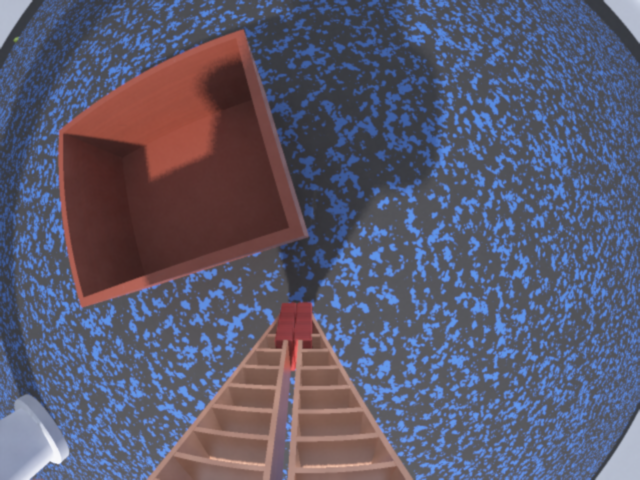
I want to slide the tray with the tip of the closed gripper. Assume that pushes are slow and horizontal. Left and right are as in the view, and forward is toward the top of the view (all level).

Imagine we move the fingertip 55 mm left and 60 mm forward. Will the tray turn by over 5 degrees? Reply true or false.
false

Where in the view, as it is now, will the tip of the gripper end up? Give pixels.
(194, 201)

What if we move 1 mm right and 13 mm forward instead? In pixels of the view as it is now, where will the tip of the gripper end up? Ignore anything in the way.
(298, 293)
